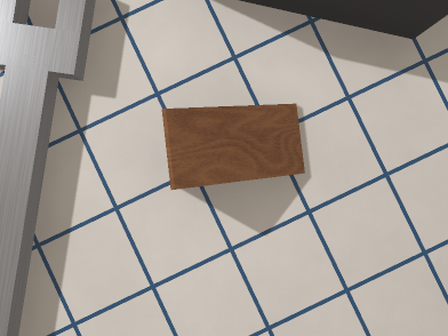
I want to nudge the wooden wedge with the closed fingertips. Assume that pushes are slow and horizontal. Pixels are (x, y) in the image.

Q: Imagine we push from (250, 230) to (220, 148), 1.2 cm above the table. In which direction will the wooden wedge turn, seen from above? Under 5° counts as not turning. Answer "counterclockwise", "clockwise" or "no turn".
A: no turn
